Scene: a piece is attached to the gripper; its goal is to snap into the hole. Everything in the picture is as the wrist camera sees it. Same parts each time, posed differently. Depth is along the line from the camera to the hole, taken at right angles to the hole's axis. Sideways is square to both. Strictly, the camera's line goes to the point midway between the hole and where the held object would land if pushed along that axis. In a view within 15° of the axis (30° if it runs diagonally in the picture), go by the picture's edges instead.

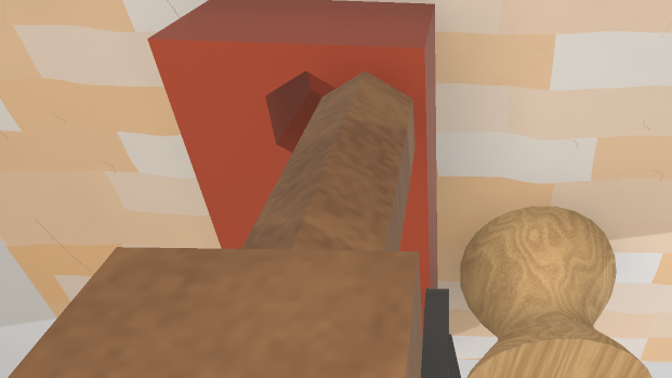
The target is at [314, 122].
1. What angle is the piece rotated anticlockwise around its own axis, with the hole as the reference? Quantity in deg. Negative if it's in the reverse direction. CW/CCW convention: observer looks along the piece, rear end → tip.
0
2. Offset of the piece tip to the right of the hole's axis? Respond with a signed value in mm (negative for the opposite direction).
+12.6
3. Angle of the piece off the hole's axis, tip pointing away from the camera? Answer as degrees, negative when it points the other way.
0

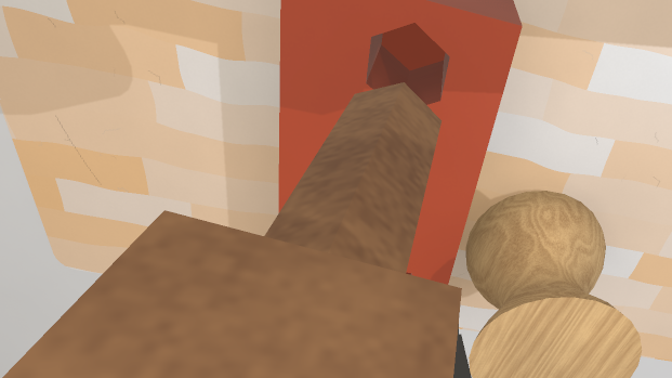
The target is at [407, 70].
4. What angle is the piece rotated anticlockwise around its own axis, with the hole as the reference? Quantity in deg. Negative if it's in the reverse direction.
-3

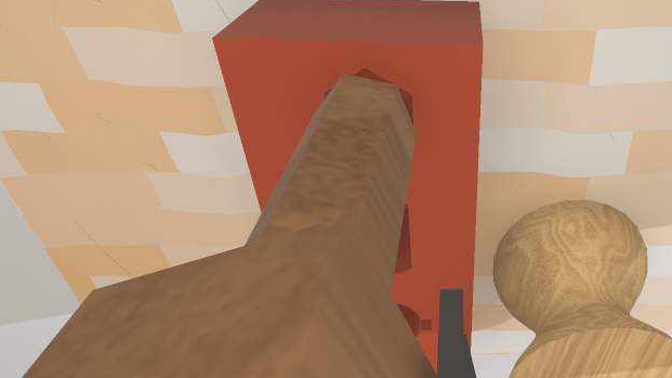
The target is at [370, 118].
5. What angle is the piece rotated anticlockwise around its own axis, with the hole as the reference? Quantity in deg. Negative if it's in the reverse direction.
+19
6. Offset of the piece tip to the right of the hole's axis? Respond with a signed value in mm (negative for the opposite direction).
-0.7
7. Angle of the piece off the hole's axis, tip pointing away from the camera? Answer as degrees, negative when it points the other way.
0

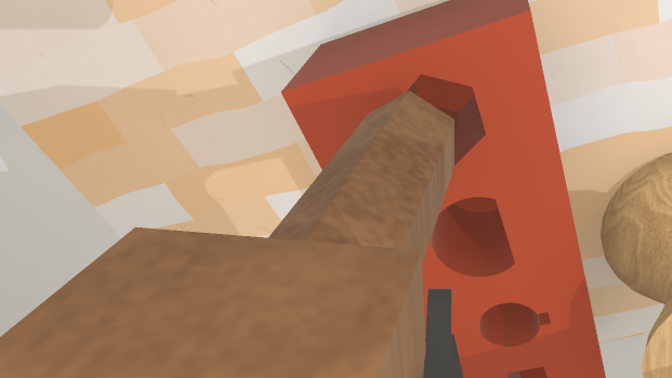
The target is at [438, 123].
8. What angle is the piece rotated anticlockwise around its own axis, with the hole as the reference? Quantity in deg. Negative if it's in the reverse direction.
-18
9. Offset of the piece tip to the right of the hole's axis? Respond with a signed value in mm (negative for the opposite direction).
-5.7
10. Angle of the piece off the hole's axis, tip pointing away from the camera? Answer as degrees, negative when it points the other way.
+2
